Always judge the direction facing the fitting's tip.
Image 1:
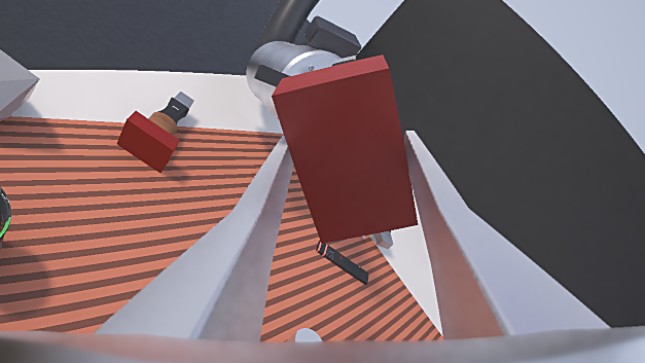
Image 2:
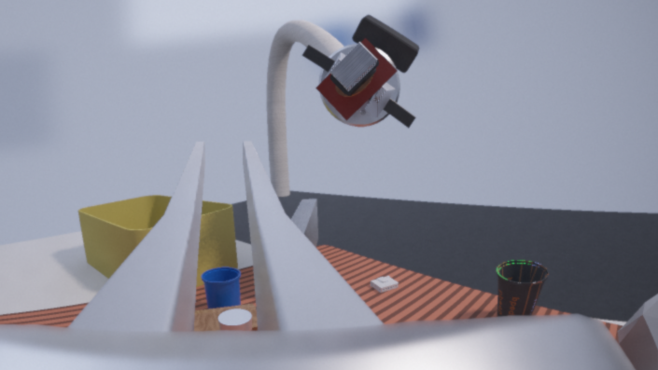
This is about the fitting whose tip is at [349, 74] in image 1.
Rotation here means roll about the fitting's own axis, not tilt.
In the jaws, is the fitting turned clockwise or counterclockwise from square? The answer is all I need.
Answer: clockwise

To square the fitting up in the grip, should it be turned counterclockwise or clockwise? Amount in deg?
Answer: 13° counterclockwise
